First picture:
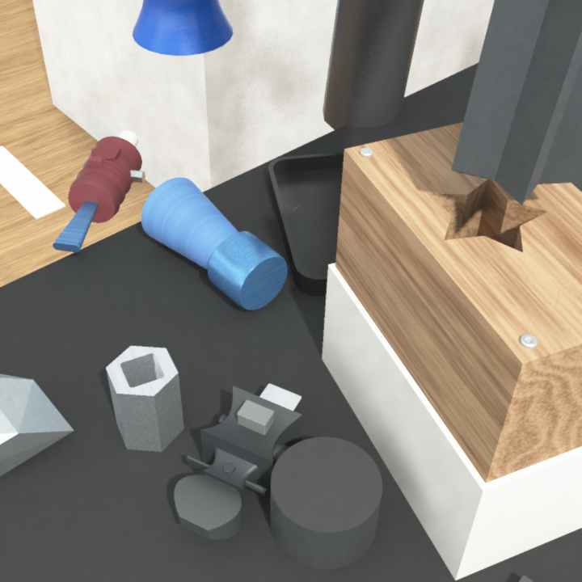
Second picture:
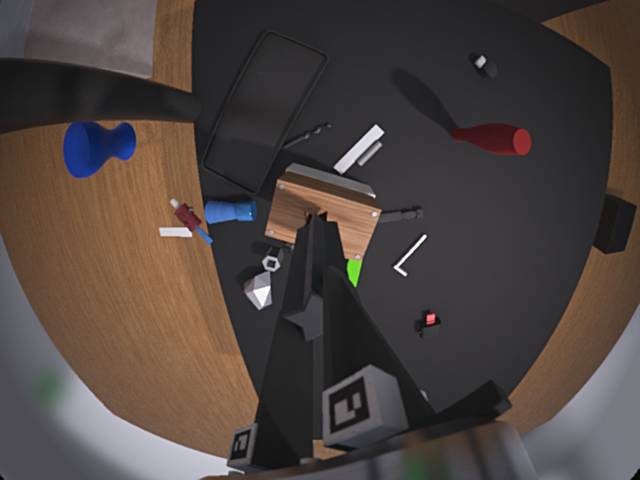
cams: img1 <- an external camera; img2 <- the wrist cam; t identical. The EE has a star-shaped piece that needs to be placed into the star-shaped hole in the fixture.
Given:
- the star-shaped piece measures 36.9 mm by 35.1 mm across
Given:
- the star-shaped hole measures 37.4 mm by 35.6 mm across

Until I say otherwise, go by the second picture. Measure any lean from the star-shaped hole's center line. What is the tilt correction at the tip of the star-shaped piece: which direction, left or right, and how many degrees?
Right, 3.4°
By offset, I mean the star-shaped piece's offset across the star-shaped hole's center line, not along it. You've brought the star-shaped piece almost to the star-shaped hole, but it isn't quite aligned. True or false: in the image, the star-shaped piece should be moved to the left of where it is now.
True
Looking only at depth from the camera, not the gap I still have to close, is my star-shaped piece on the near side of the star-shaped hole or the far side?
It's on the near side.
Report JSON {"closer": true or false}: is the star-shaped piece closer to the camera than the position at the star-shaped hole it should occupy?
{"closer": true}
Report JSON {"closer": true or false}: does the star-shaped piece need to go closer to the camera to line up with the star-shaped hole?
{"closer": false}
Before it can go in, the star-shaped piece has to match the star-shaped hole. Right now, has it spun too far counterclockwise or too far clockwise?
clockwise
